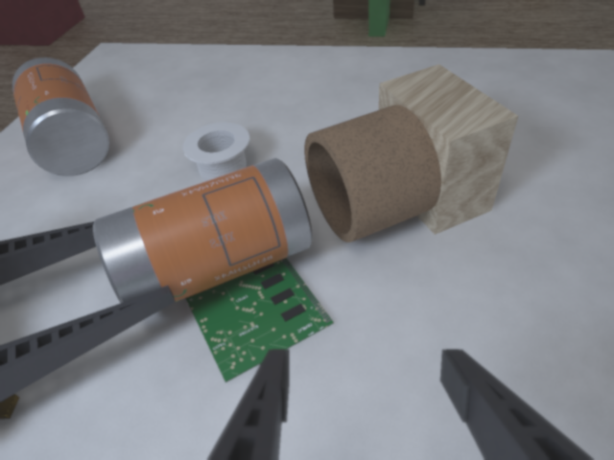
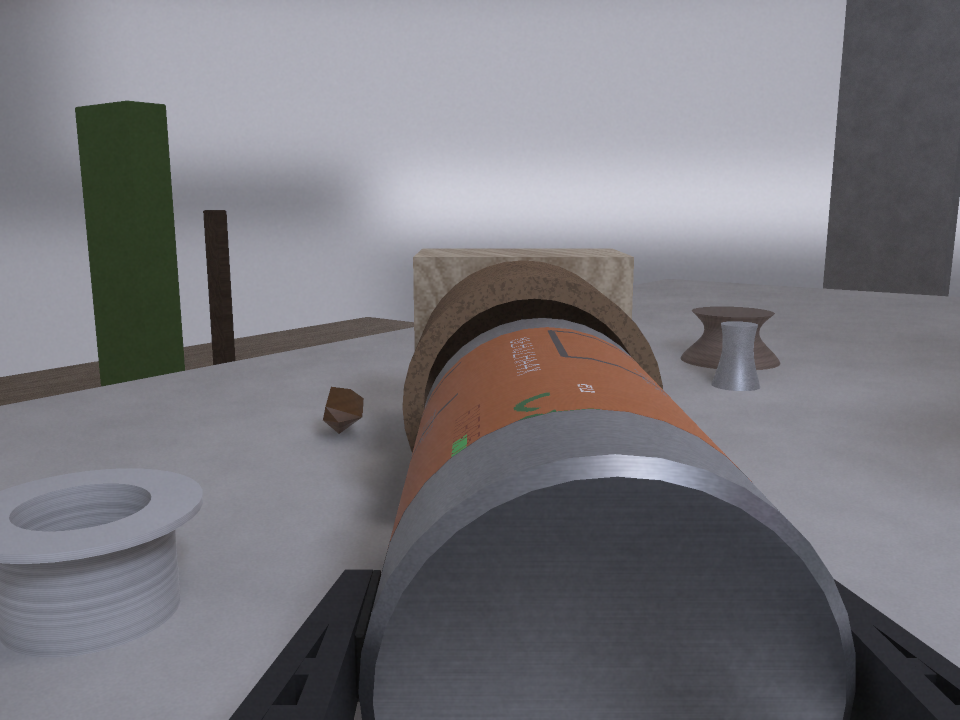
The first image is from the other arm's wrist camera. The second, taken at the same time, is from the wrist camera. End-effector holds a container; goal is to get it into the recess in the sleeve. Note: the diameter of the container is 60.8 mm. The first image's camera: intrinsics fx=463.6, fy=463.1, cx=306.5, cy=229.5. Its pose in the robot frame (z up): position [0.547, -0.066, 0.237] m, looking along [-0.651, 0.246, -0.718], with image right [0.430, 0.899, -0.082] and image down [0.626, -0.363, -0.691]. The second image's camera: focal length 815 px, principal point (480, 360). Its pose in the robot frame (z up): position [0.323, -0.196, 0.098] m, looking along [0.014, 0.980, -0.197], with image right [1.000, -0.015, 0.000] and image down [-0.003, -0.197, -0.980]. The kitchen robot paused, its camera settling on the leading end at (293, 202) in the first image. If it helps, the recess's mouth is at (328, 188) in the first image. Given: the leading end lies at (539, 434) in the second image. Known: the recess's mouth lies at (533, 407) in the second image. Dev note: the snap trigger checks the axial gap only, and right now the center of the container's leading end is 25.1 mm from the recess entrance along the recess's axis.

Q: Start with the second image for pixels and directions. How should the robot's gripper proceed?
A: It's lined up and straight, so push it straight in.

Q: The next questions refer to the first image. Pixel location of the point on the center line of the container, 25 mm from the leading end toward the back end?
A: (256, 216)

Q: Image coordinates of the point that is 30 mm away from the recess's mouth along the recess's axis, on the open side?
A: (286, 204)

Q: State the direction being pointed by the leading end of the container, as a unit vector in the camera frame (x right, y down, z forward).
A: [0.90, -0.35, 0.24]

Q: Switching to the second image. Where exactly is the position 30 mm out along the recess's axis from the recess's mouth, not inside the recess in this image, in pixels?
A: (540, 437)

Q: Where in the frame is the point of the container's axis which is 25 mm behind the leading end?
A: (548, 465)

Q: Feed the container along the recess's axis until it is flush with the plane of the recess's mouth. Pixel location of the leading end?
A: (533, 409)

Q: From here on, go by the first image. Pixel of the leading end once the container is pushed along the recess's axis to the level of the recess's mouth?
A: (328, 189)
